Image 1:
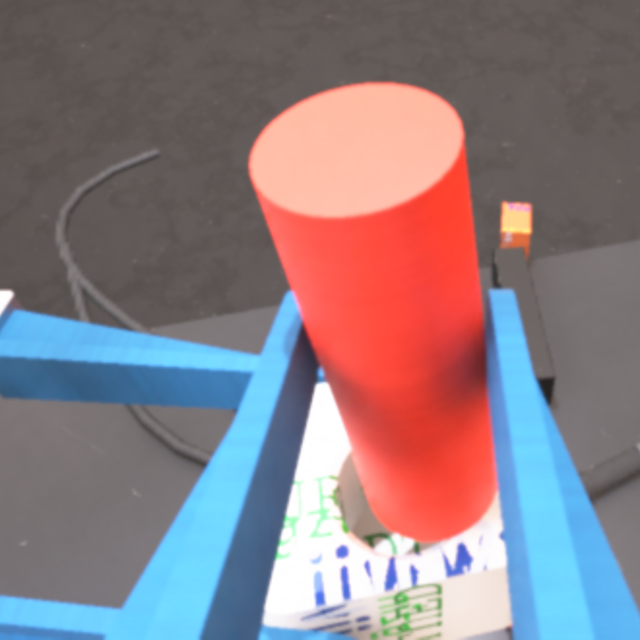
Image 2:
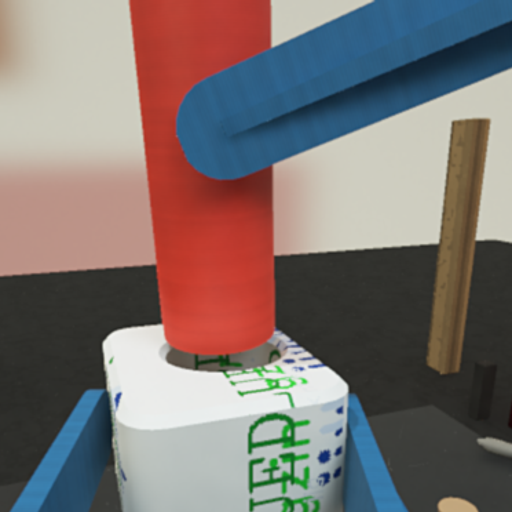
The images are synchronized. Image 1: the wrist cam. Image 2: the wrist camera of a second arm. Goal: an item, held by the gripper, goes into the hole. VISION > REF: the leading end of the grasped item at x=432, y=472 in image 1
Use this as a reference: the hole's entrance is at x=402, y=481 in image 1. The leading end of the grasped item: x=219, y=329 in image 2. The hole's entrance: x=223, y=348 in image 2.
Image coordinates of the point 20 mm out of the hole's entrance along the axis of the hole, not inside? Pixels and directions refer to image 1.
x=399, y=430
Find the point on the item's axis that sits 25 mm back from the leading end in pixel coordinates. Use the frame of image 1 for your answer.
x=416, y=403
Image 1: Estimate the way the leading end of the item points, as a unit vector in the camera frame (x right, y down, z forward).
[0.10, 0.76, 0.64]
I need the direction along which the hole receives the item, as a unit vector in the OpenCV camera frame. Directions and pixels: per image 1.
[-0.01, 0.75, 0.67]
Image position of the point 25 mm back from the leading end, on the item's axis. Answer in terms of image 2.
x=213, y=229
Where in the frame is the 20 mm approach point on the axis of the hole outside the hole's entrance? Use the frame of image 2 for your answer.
x=220, y=264
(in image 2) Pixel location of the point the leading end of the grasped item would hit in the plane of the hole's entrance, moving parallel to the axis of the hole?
x=219, y=340
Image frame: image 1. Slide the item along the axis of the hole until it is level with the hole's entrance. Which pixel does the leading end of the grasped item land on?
x=432, y=478
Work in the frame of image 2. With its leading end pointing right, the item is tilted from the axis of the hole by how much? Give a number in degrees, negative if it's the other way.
1.1
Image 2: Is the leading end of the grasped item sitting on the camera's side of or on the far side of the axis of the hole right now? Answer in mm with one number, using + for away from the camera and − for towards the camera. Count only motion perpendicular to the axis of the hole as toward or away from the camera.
6
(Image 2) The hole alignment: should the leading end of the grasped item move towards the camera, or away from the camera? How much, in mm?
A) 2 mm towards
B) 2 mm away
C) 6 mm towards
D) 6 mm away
C
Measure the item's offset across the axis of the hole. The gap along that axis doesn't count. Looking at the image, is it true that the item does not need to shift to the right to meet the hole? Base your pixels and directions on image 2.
No
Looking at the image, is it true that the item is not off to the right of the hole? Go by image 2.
Yes
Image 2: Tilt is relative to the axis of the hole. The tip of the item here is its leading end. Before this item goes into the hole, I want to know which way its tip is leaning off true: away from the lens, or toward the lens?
Away from the lens
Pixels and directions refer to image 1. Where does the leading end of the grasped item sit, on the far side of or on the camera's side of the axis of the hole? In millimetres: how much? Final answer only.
0 mm
